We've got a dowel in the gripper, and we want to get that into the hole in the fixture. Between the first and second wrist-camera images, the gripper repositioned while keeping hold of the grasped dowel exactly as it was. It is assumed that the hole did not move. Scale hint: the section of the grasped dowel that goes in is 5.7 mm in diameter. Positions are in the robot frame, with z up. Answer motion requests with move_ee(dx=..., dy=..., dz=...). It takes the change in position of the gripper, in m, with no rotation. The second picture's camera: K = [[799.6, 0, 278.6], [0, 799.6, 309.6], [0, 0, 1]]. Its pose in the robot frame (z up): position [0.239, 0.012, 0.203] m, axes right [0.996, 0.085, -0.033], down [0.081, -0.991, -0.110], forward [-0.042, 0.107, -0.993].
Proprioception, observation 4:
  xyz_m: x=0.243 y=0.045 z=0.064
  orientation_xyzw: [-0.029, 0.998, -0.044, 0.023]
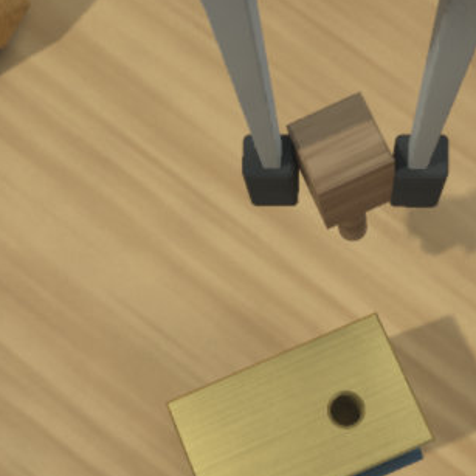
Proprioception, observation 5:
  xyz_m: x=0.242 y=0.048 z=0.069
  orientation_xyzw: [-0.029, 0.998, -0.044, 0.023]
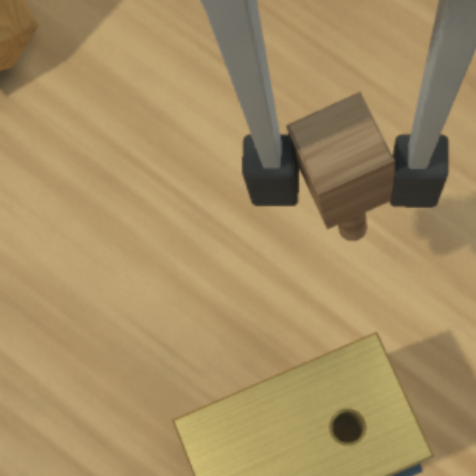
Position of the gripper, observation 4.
x=0.243 y=0.045 z=0.064
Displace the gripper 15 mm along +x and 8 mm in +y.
move_ee(dx=0.015, dy=0.008, dz=0.000)
